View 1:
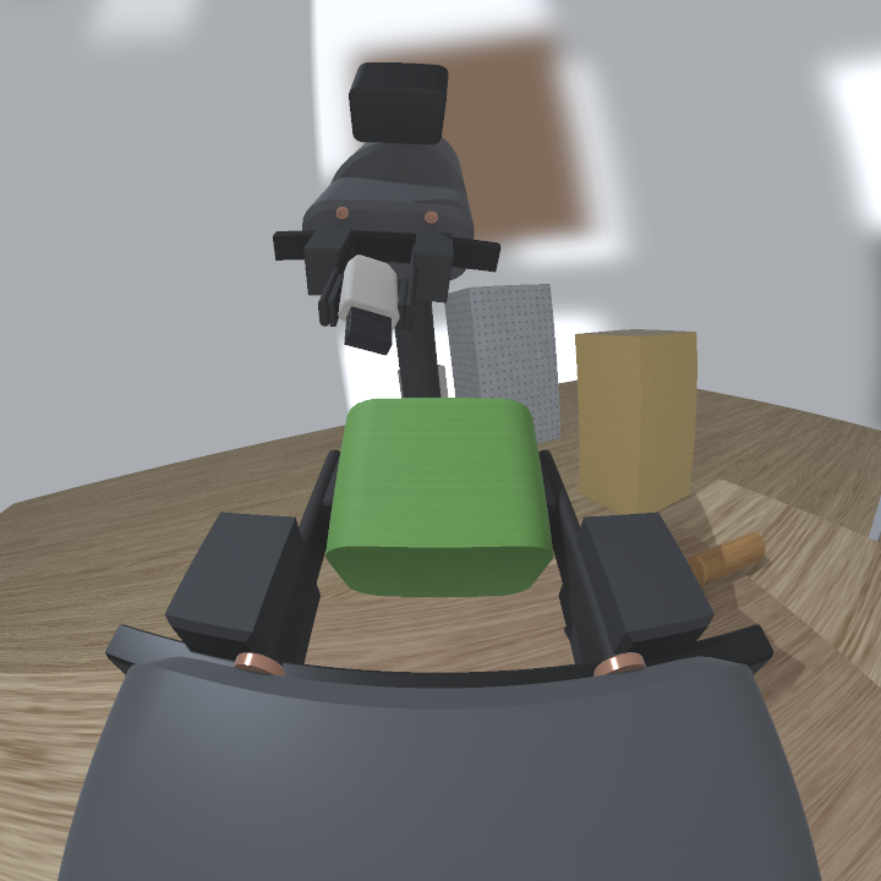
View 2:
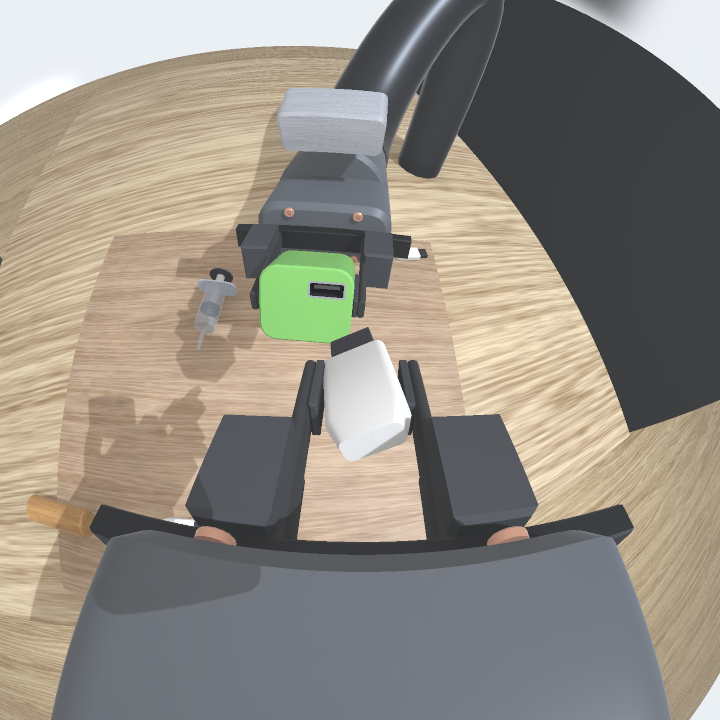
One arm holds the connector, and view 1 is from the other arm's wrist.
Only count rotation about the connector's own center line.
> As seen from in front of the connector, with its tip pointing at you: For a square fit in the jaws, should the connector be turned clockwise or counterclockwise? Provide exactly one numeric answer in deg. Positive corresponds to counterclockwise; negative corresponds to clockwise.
21

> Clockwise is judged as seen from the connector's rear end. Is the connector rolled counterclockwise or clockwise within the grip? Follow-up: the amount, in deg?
Counterclockwise, 21°

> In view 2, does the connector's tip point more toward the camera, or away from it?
Away
